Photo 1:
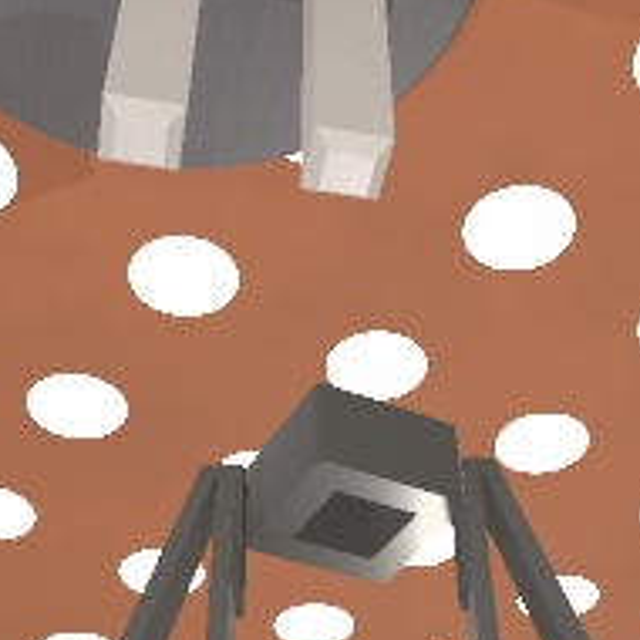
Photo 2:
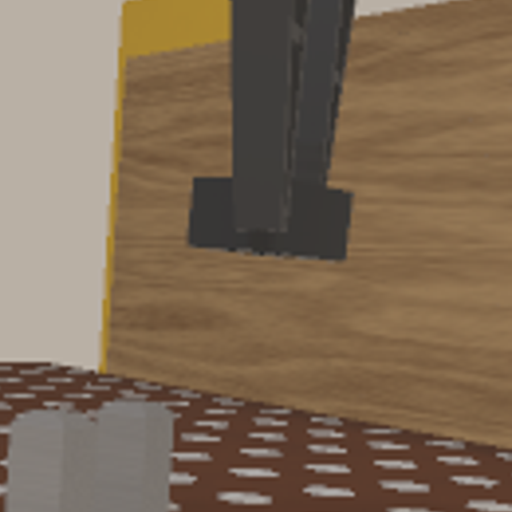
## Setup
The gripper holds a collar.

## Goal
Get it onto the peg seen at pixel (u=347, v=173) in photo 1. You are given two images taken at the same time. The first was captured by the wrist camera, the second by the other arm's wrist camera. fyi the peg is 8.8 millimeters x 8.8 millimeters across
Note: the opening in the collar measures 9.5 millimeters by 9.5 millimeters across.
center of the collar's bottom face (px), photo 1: (350, 446)
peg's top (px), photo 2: (136, 401)
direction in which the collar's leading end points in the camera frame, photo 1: [-0.05, -0.74, 0.67]
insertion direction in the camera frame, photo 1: [-0.03, -0.72, 0.70]
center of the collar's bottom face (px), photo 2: (265, 254)

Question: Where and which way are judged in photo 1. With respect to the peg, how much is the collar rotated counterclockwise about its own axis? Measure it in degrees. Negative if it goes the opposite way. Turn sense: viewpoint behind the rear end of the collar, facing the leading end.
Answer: -18
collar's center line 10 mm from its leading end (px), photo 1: (354, 525)

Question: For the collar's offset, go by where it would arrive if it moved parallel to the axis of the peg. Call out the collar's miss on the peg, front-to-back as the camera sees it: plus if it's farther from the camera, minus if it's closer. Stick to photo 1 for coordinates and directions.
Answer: +18.2 mm

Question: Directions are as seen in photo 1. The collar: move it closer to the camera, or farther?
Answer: Closer
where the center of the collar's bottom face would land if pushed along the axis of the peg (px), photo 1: (346, 293)
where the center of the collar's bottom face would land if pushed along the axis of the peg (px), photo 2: (253, 413)

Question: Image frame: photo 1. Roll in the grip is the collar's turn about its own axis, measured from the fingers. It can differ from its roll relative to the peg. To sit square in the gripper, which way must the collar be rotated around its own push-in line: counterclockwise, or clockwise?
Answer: It must be rotated counterclockwise, by 30 degrees.

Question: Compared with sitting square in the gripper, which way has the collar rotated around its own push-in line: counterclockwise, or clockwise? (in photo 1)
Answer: It has rotated clockwise, by 30 degrees.
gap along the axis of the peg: 23.5 mm
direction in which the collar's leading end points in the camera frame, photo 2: [-0.10, 0.99, 0.10]
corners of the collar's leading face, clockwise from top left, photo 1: (318, 378), (459, 424), (378, 507), (244, 468)
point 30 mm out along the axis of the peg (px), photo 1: (353, 376)
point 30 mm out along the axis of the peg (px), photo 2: (149, 204)

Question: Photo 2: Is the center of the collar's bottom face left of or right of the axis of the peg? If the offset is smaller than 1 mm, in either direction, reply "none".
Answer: right

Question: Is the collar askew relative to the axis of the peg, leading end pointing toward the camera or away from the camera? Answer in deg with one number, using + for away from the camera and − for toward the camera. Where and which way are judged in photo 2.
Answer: -1
